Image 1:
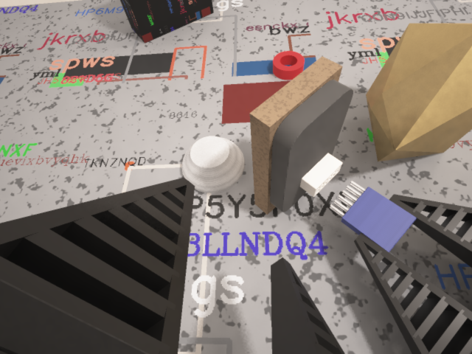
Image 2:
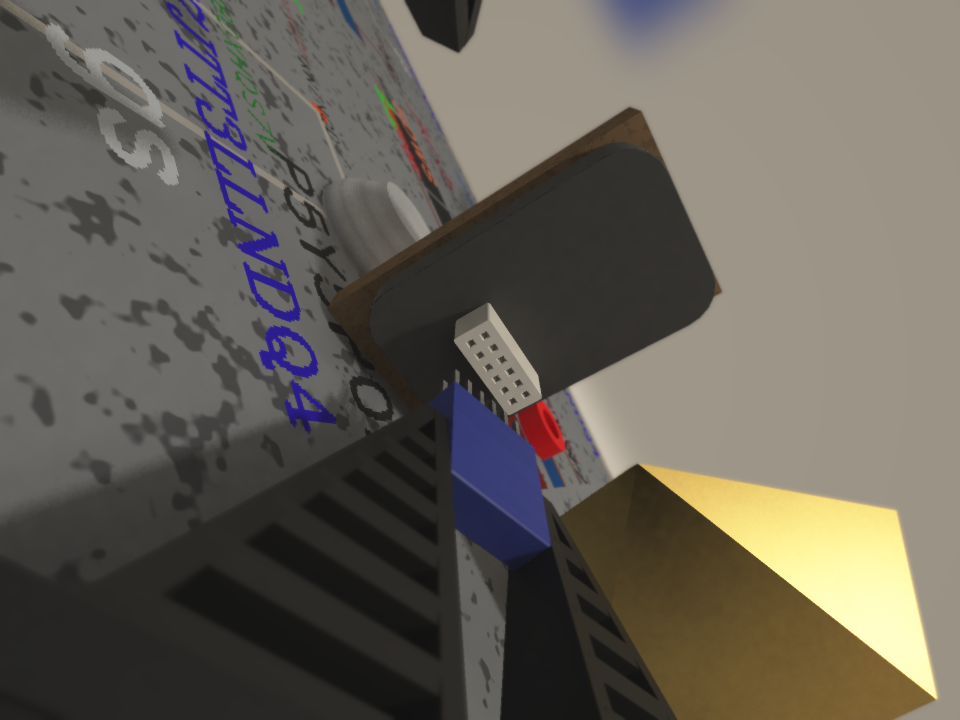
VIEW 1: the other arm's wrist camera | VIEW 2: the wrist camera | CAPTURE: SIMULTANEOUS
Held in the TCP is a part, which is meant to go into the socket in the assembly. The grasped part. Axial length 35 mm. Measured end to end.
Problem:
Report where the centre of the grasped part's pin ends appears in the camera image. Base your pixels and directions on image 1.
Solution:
[340, 194]

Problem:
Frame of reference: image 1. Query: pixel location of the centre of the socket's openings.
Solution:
[328, 179]

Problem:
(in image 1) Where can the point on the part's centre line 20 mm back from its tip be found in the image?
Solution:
[373, 217]

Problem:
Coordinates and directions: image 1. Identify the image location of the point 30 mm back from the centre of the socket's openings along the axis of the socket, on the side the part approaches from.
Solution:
[378, 215]

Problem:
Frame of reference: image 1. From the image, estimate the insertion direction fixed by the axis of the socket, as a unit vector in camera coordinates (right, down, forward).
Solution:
[-0.69, -0.58, 0.43]

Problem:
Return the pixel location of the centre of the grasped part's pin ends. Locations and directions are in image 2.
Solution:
[480, 403]

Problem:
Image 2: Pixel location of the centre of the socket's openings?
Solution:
[499, 369]

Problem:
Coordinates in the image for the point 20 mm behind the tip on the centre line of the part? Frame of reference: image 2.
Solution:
[482, 464]

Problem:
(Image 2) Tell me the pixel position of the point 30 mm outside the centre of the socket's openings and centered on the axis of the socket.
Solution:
[503, 455]

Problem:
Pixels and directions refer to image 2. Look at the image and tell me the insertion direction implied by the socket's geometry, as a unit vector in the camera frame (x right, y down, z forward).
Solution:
[0.00, -0.48, 0.87]

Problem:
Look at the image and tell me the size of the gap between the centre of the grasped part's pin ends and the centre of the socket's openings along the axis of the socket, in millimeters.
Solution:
9.4

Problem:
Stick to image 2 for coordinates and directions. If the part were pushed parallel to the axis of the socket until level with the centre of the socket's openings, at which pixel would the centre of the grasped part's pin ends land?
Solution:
[480, 380]

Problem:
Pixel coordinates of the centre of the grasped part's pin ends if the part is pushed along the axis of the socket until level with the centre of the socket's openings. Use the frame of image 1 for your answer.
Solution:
[326, 184]

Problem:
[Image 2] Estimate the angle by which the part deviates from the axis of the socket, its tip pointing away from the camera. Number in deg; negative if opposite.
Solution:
1

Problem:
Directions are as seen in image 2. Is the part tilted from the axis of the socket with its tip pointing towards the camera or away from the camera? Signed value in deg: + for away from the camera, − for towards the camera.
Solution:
1

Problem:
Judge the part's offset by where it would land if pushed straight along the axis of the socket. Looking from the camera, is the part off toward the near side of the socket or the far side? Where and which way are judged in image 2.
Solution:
Far side

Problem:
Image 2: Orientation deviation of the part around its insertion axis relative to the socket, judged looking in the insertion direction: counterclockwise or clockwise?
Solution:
counterclockwise

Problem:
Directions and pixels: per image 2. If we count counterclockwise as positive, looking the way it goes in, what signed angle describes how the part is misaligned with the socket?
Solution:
13°

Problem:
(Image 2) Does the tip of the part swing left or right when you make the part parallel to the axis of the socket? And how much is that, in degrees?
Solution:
1 degree right

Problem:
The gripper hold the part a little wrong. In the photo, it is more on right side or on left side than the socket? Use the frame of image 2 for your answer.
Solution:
Left side

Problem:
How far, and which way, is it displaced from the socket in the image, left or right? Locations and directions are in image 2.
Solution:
4.2 mm left
